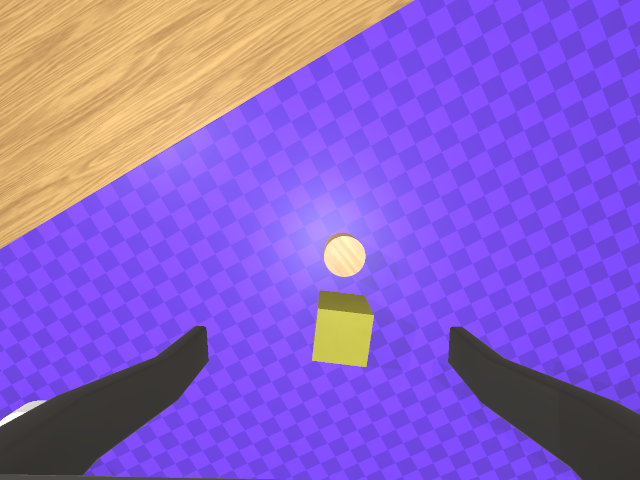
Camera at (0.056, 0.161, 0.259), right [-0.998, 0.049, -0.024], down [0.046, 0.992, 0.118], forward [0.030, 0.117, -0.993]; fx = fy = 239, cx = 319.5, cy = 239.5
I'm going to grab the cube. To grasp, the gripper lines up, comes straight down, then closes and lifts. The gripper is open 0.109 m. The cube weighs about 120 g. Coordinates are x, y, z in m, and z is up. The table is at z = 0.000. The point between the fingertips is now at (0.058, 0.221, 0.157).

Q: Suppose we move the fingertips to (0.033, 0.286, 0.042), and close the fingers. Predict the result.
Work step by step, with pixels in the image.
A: Open fingertips: (298, 341) and (413, 341)
Their height above the table: 0.042 m
Way in: clear.
The fingers overlap it by 0.009 m from their tips.
Width at the pads: 0.050 m
Once gripped, the pads press on it head-on.
Weight: about 120 g
Center of mass: (340, 325), 0.008 m horizontally from the middle of where it's gripped
The pads can hold that.
Answer: It's held firmly, and lifts cleanly.
